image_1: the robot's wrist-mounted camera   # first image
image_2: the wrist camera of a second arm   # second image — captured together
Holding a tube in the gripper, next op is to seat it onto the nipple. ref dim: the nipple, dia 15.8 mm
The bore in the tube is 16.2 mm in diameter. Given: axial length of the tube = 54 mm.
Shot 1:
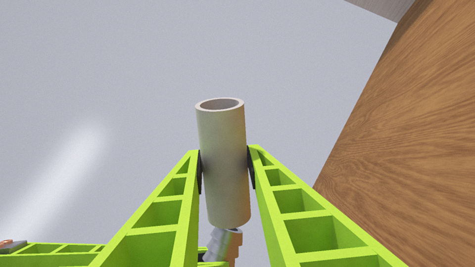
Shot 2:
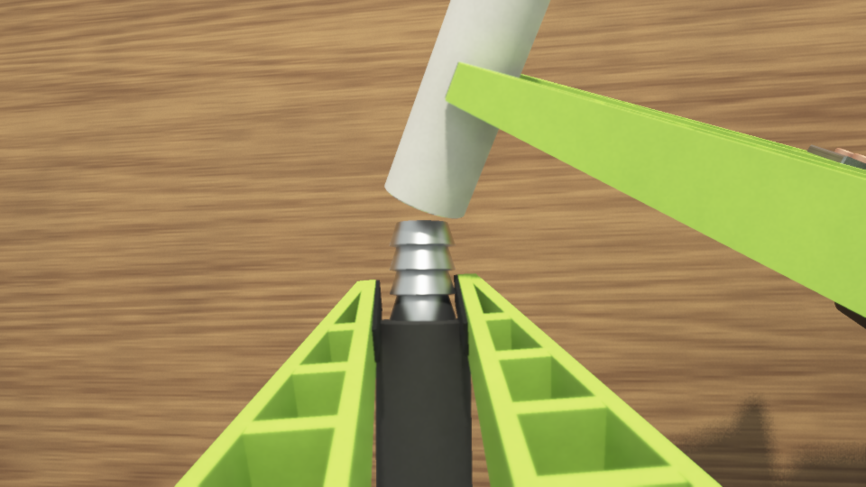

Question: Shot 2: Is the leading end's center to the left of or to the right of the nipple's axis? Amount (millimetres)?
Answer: 0.6 mm right

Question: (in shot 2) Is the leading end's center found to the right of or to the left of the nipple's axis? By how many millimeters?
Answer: 0.6 mm right

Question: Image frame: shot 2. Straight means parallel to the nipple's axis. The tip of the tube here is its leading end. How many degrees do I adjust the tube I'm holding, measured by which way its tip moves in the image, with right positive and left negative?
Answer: 21°

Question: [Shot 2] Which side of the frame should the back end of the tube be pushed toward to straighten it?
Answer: Left

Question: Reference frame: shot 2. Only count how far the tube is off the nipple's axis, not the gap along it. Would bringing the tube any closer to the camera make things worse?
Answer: Yes

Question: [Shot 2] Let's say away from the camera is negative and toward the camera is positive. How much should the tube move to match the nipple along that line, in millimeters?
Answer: -1.9 mm

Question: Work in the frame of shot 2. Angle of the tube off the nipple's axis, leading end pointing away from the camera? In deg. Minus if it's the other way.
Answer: 23
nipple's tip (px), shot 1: [230, 227]
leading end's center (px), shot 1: [229, 216]
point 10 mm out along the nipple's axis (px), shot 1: [236, 207]
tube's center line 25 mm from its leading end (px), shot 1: [225, 167]
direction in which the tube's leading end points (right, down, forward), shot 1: [0.07, 0.93, 0.36]
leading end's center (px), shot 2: [424, 200]
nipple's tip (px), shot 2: [422, 223]
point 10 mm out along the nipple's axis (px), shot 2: [421, 181]
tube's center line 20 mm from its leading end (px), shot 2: [454, 120]
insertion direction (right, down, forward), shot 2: [0.01, 1.00, -0.07]
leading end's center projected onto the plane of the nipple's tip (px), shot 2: [424, 222]
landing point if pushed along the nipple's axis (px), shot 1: [226, 226]
